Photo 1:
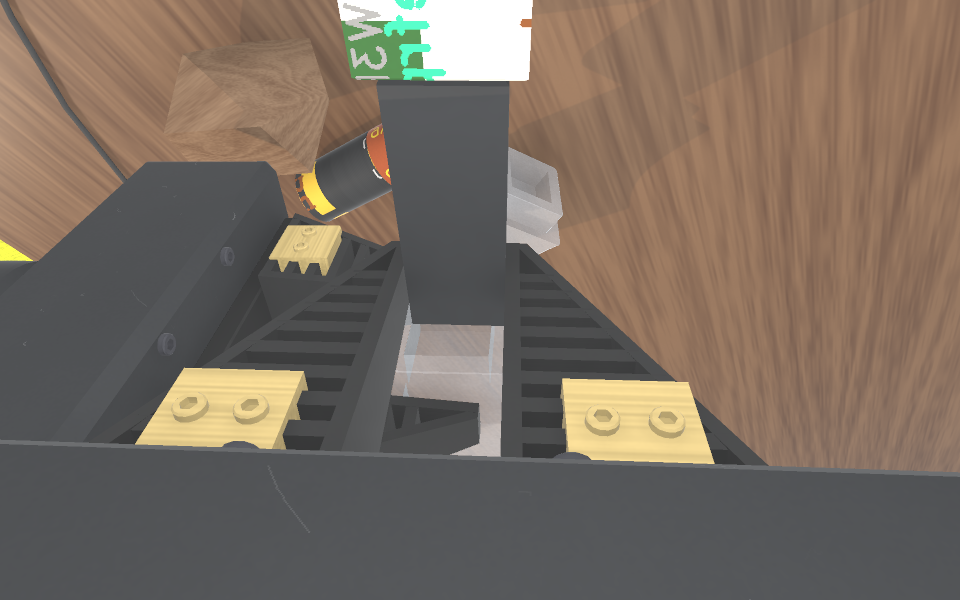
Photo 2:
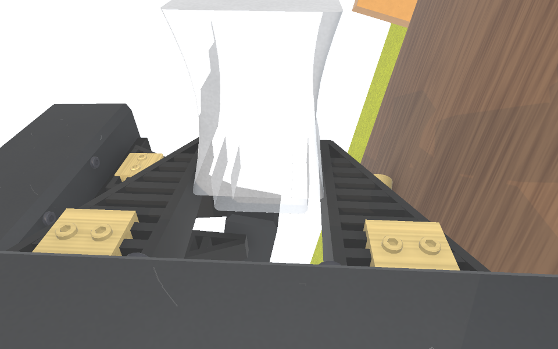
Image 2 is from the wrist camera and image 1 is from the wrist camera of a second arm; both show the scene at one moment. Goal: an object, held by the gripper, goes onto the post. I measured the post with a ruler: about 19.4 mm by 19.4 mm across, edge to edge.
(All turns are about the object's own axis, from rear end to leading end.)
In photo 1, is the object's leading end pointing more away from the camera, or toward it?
Toward
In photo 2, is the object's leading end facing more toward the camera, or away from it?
Away
